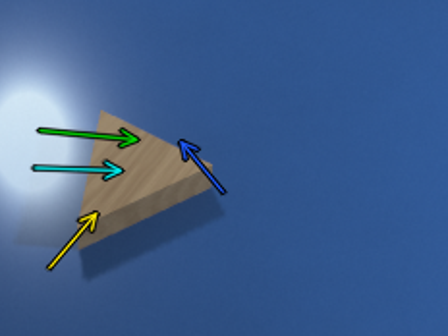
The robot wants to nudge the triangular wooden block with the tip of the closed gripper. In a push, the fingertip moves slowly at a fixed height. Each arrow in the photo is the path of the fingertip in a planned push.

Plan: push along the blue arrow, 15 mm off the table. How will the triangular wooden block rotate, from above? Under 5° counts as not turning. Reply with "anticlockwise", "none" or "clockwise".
anticlockwise
